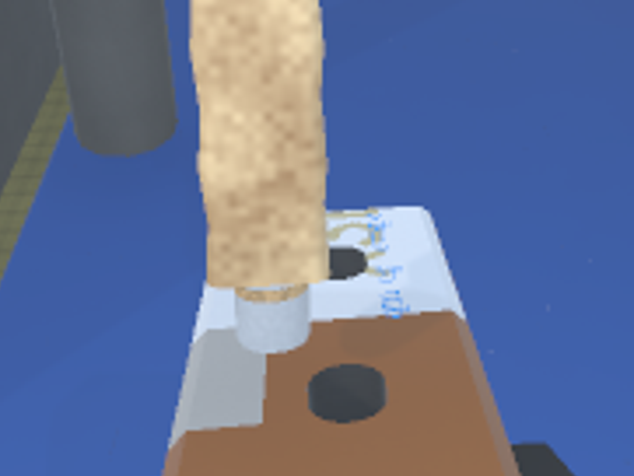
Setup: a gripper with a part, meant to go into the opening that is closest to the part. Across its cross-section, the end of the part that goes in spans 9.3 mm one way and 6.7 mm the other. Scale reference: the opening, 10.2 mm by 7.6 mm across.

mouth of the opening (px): (347, 391)
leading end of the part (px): (274, 328)
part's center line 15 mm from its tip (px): (267, 178)
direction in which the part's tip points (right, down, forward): [0.00, 0.96, 0.29]
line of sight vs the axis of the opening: 58°
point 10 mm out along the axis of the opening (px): (341, 297)
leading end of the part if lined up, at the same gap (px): (343, 326)
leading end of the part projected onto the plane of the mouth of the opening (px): (279, 393)
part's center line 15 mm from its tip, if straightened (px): (262, 177)

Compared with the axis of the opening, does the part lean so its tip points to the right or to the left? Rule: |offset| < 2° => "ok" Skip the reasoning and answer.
ok

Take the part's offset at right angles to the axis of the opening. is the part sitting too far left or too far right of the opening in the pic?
too far left
